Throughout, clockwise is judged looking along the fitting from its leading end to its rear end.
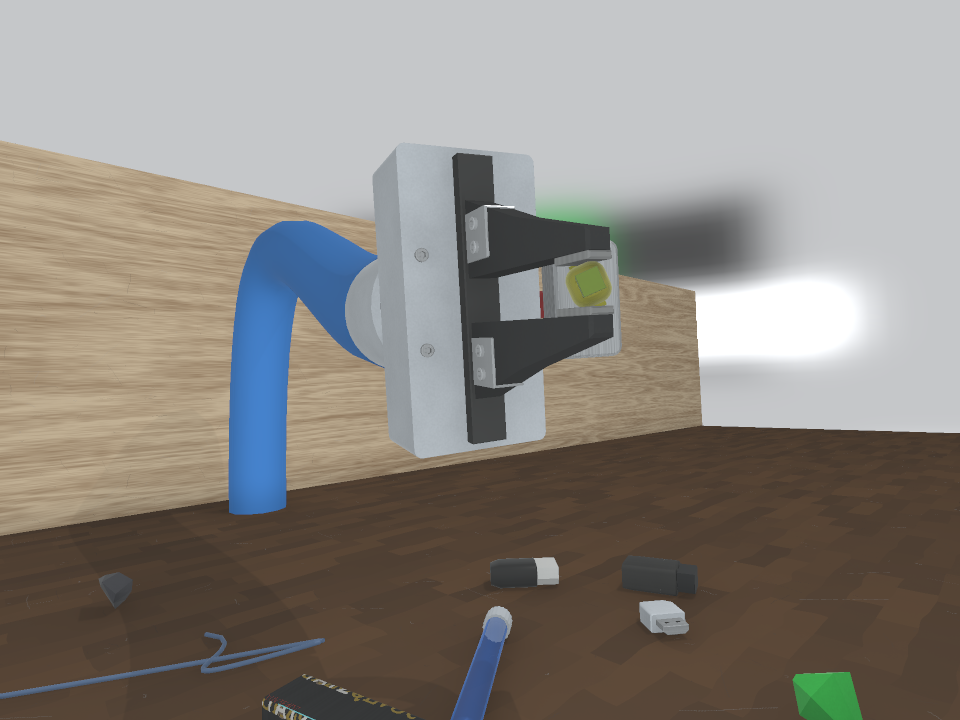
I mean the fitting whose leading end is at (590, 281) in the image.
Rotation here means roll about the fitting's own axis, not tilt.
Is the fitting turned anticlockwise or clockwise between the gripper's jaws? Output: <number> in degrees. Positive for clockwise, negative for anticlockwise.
-21
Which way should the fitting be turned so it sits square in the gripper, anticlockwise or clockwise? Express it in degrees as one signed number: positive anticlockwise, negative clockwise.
-21
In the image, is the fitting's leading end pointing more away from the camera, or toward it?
toward
